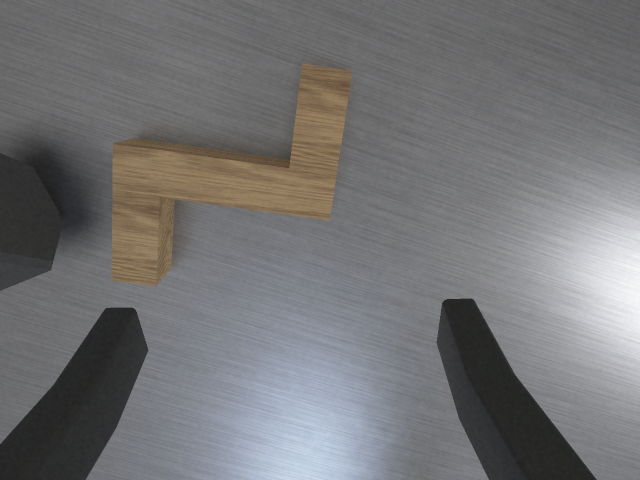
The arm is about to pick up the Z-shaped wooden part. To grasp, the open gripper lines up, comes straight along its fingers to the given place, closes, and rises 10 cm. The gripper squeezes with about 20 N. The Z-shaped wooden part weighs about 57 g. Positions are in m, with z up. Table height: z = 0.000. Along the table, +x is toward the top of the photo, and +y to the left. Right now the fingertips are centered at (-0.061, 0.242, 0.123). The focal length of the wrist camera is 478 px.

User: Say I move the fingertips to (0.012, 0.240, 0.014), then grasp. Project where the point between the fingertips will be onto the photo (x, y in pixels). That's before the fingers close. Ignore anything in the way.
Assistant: (307, 56)

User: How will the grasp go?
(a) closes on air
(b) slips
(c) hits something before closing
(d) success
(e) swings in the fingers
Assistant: d

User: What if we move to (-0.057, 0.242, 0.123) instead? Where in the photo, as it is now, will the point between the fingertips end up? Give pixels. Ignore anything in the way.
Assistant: (290, 314)

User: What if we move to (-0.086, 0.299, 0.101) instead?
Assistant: (121, 363)

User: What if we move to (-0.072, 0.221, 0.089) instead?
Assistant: (358, 309)

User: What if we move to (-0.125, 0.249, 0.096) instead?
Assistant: (279, 452)

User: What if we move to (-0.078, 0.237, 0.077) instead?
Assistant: (313, 308)

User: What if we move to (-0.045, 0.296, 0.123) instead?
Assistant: (78, 269)

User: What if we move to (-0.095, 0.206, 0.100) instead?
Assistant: (407, 386)

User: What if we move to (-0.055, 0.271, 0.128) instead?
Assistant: (173, 316)
